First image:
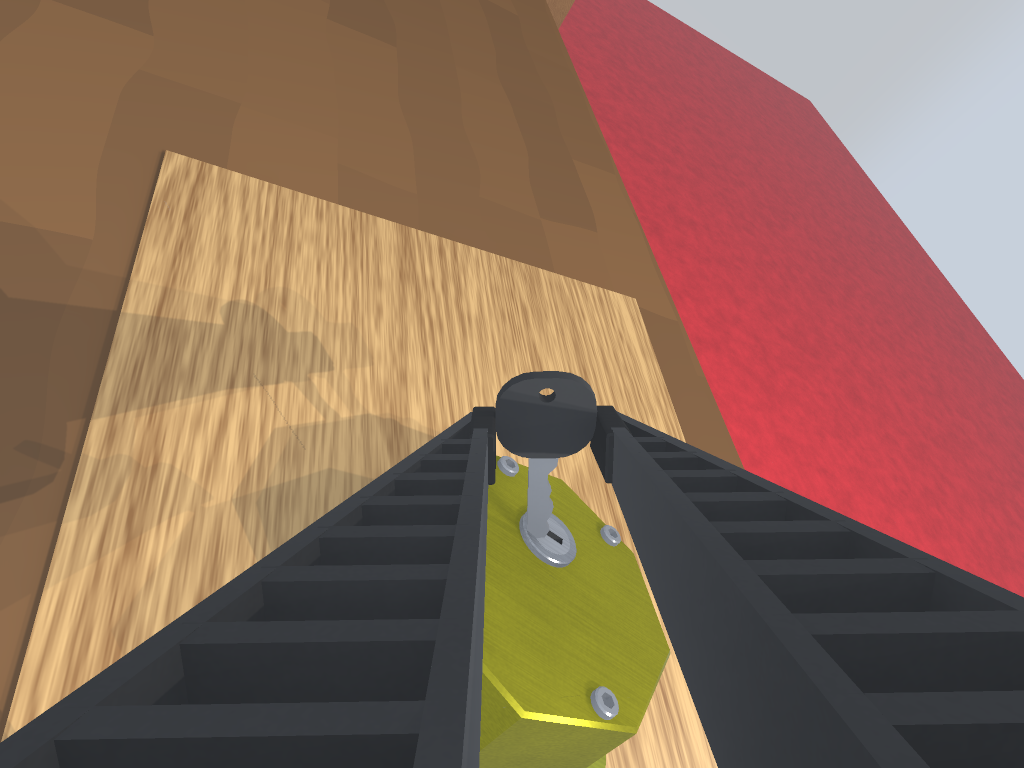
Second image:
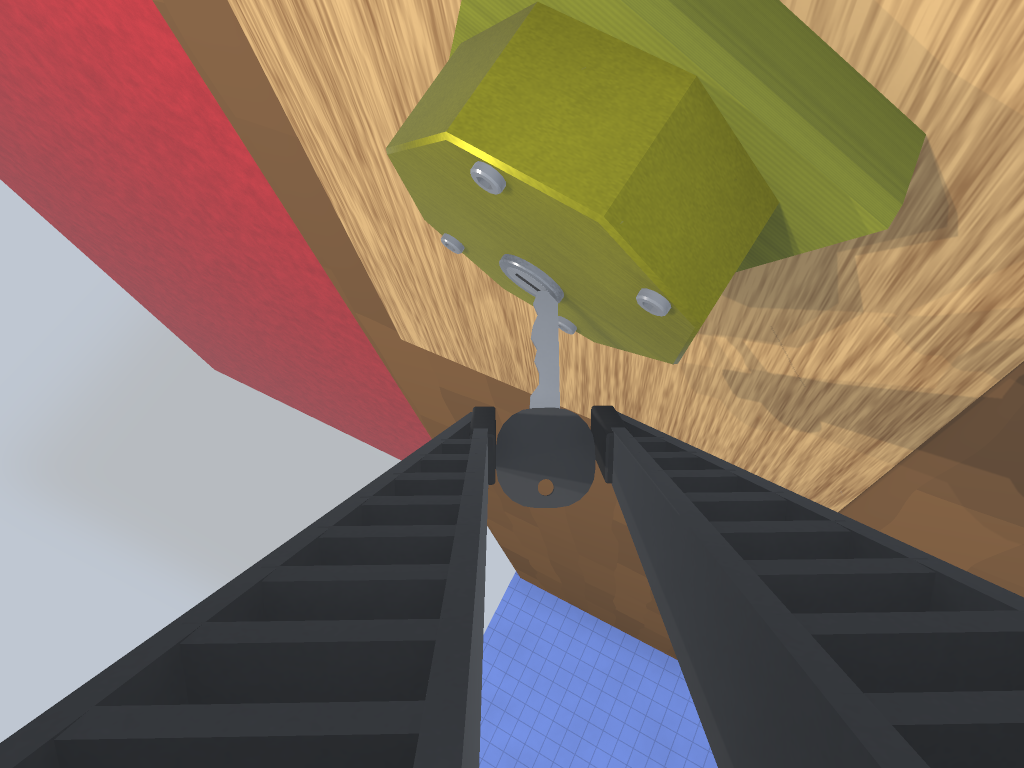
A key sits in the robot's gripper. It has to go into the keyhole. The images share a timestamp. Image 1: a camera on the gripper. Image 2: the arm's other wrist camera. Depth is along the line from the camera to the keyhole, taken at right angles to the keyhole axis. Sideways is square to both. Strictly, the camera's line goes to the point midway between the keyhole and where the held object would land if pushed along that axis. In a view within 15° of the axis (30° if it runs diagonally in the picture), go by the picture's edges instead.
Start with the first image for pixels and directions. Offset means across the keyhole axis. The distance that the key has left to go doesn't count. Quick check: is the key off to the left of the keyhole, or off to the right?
It's off to the left.
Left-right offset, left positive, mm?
1.9 mm
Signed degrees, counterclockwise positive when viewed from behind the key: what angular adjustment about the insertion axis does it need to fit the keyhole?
-13
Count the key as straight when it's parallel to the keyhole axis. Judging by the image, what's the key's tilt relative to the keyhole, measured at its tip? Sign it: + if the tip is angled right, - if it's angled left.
27°
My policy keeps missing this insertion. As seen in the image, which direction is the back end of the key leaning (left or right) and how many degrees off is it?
Left, 27 degrees
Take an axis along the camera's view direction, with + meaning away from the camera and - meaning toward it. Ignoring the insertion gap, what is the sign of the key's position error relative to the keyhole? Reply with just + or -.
-
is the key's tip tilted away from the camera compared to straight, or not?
yes
